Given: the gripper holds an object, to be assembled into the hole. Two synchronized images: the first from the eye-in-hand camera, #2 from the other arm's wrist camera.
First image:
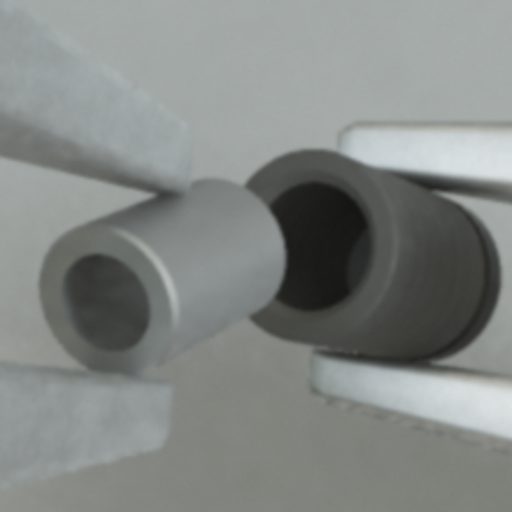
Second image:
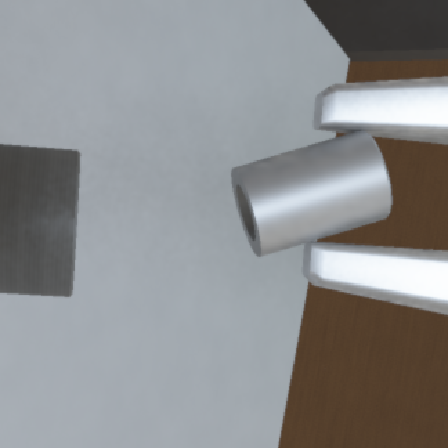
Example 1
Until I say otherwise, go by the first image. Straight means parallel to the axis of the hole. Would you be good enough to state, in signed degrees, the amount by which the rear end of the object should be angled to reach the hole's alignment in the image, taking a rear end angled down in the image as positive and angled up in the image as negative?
-20°
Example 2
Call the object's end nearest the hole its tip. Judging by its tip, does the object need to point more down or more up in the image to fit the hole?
down
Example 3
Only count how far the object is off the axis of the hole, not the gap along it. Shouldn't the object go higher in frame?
Yes
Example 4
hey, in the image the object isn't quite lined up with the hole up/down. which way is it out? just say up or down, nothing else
down
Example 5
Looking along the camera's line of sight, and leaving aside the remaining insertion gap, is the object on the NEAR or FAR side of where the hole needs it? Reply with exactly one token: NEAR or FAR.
NEAR
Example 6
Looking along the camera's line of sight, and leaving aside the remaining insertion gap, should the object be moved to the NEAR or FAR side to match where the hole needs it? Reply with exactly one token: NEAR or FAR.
FAR
